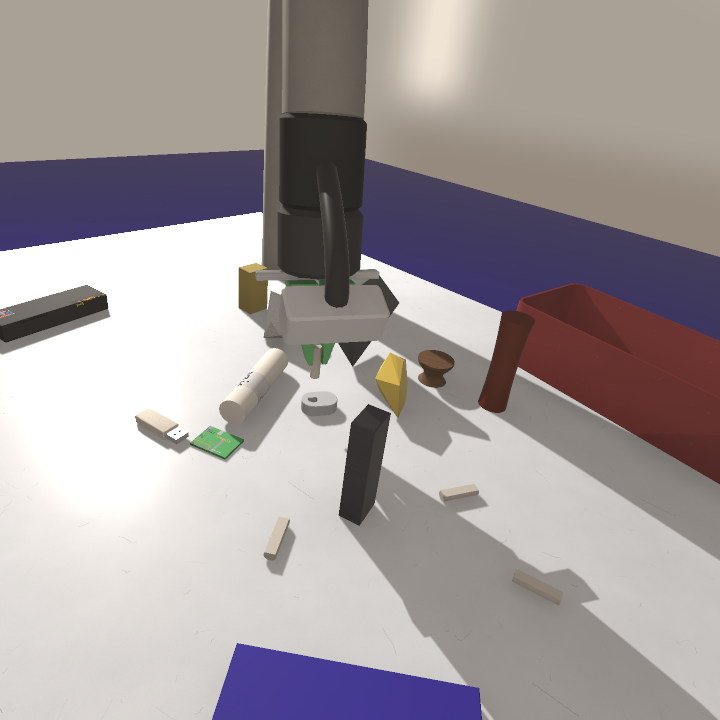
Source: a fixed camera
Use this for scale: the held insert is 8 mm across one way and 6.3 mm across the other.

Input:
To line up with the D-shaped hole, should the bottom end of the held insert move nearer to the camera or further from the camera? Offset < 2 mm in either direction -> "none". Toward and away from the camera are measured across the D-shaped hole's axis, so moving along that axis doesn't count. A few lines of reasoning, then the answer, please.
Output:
Leading end at (314, 376), D-shaped hole at (312, 399)
Gap along the axis ≈ 25.4 mm
Pushed straight in, it lands at (312, 401)
Its miss has a component of 2.3 px nearer to the camera
Scale that way ≈ 0.69 px/mm
Offset = 2.3 / 0.69 = 3.3 mm
So: further
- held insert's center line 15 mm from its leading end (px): (315, 360)
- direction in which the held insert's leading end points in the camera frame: [-0.10, 0.87, 0.49]
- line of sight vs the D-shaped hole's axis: 54°
